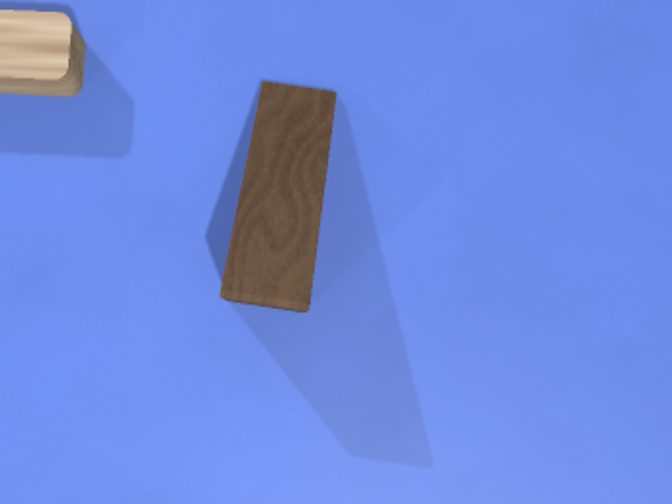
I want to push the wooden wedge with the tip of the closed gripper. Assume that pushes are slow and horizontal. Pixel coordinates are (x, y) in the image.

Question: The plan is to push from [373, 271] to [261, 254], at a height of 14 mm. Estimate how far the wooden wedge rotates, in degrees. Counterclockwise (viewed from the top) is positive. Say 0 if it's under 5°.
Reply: -33
